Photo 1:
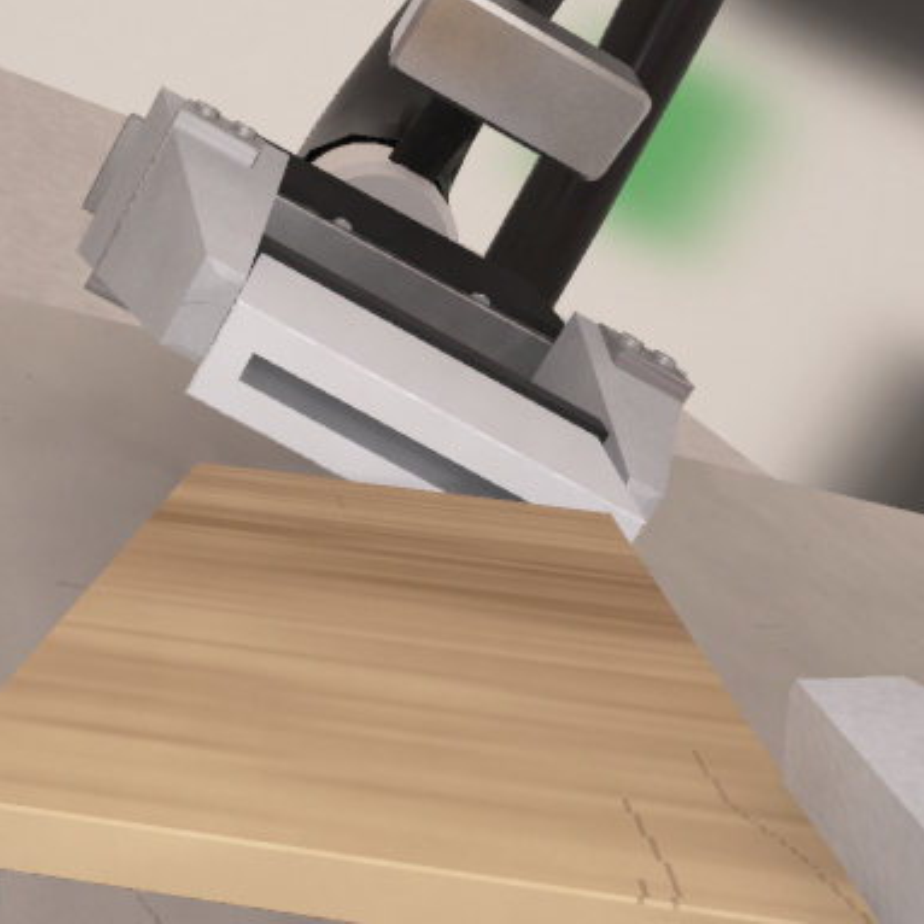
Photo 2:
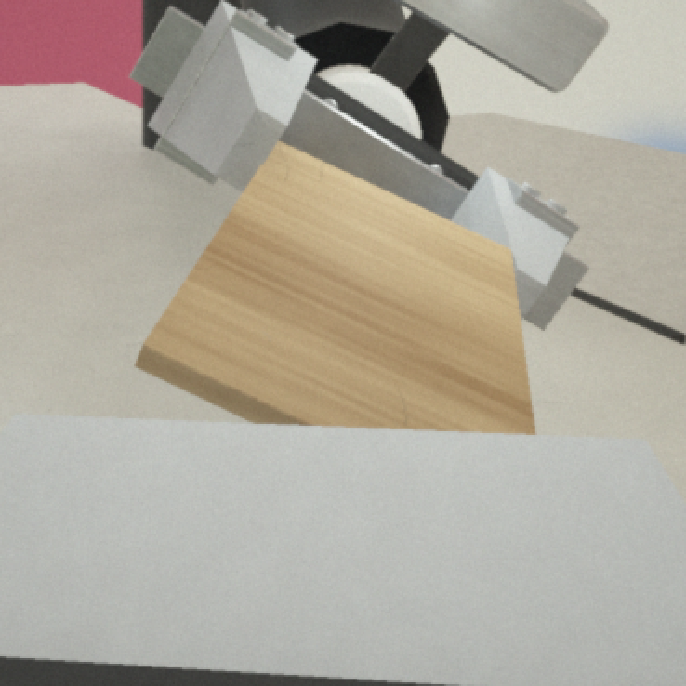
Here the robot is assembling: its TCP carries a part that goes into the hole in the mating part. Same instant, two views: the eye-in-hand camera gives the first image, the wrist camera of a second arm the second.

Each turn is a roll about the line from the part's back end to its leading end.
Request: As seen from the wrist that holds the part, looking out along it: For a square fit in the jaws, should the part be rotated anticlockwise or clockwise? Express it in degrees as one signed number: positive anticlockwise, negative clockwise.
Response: 8
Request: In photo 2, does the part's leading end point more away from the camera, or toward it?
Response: Toward
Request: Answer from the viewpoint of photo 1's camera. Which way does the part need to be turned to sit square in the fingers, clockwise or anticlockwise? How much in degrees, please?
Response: 8° anticlockwise
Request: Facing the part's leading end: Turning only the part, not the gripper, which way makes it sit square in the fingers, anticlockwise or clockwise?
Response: Clockwise
